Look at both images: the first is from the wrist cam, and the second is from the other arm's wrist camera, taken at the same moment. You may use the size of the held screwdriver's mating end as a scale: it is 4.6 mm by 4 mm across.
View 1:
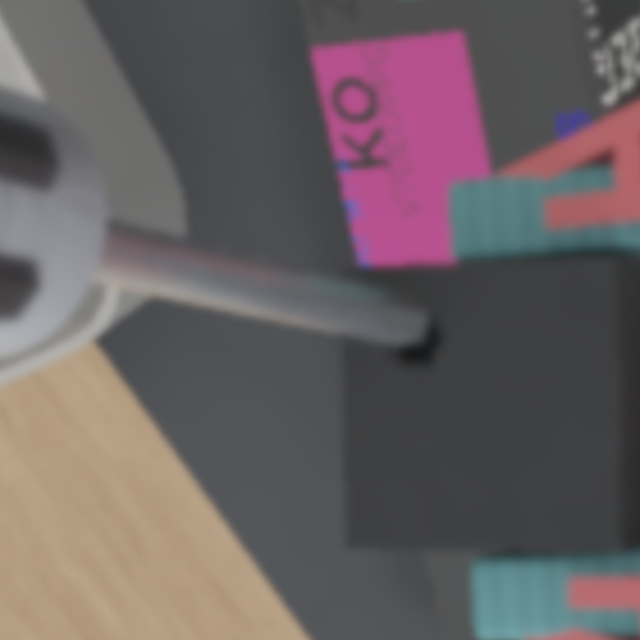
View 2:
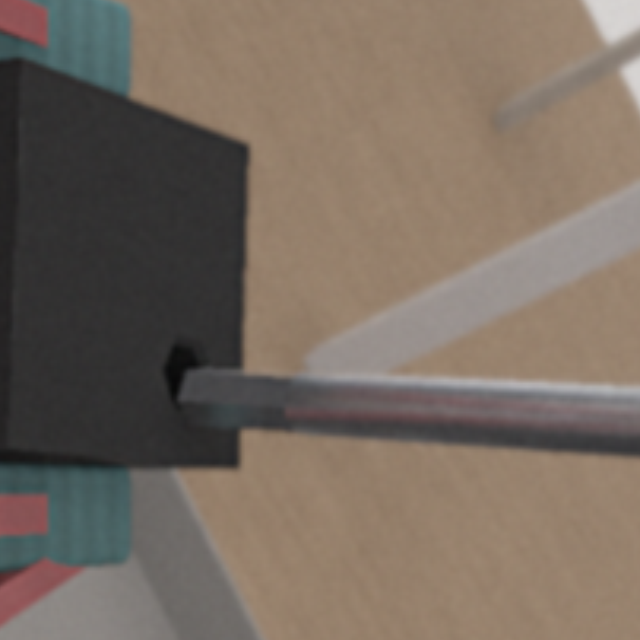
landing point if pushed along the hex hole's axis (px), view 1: [408, 321]
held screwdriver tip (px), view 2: [194, 396]
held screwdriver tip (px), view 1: [407, 321]
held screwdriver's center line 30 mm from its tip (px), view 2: [549, 417]
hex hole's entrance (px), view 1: [413, 339]

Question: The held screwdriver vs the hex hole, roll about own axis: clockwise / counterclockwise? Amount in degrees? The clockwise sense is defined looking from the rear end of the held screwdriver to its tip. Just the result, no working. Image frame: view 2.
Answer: counterclockwise, 13 deg

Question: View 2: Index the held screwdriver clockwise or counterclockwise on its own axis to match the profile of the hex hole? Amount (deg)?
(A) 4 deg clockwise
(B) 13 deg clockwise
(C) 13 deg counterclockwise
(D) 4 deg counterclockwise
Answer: B
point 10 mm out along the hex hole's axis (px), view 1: [366, 337]
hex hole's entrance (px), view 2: [188, 374]
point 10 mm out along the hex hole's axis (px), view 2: [300, 371]

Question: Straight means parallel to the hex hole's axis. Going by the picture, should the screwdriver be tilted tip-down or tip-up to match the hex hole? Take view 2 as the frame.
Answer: tip-down

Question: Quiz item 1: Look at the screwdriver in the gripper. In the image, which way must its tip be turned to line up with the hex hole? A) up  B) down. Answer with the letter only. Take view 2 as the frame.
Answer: B
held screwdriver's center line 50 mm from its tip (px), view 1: [142, 259]

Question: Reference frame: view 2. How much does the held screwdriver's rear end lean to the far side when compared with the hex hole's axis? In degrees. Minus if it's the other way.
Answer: -2

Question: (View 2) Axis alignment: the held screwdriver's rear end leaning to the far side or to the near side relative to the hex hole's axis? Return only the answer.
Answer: near side
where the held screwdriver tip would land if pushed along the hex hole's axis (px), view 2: [191, 396]

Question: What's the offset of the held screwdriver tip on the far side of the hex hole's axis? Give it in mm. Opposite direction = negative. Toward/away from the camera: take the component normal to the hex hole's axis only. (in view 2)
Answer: 0

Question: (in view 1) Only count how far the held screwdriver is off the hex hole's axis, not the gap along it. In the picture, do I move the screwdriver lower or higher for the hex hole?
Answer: Move it lower in the picture.

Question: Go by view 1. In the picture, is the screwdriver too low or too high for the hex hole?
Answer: It's too high in the picture.
